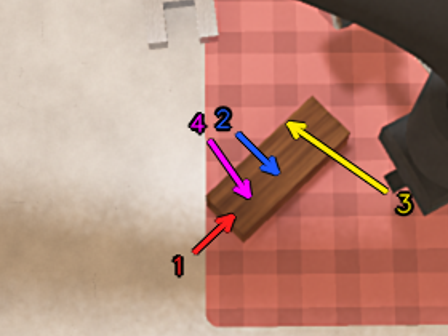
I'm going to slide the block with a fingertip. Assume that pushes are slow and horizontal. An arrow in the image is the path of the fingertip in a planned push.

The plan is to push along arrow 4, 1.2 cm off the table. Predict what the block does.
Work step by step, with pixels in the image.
The push goes from (210, 141) to (248, 195).
In the image, it goes mostly down.
The center of mass is at (277, 169).
The push's line passes left of the center of mass.
Pushing down, left of the center of mass, turns it counterclockwise.
Answer: It slides, and turns counterclockwise by about 25° (seen from above).
